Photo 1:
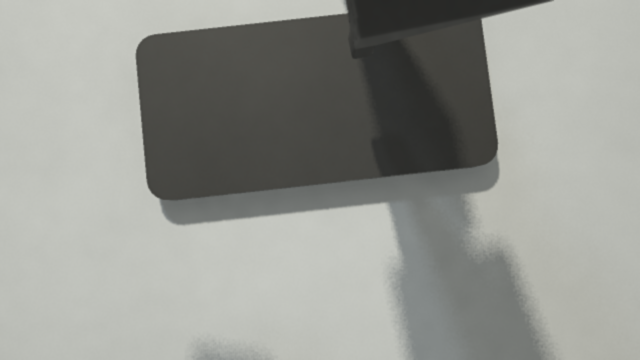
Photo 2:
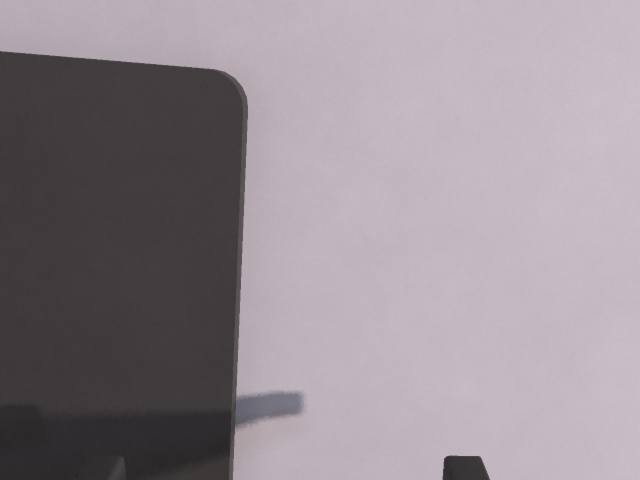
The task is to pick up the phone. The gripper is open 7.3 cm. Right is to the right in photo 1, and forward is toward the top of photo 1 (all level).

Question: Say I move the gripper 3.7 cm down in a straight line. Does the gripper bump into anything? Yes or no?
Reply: Yes
